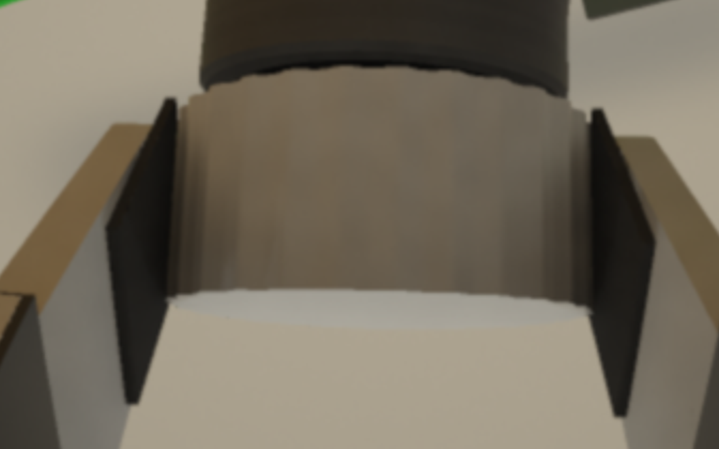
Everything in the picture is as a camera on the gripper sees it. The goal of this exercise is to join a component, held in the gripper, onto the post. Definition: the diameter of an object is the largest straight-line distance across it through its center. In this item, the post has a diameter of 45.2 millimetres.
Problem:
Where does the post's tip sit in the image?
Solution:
(382, 102)
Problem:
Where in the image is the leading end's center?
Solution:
(383, 128)
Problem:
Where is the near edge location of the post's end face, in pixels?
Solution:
(384, 51)
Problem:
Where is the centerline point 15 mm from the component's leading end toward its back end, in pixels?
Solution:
(380, 248)
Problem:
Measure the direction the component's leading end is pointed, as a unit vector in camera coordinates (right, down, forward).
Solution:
[0.03, -0.95, 0.32]
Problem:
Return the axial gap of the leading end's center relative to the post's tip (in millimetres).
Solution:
2.6
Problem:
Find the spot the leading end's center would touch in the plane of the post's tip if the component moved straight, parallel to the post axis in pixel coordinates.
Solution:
(384, 108)
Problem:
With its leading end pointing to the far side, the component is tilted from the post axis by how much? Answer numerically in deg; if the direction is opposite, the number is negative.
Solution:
2
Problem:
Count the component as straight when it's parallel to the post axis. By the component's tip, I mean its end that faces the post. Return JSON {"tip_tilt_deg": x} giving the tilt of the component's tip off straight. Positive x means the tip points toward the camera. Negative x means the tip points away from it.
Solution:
{"tip_tilt_deg": -2}
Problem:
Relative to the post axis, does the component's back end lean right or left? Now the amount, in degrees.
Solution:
1 degree right
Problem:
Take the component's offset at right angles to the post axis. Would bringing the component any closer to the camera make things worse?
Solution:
No
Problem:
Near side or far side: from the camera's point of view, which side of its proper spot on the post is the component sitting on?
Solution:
Far side
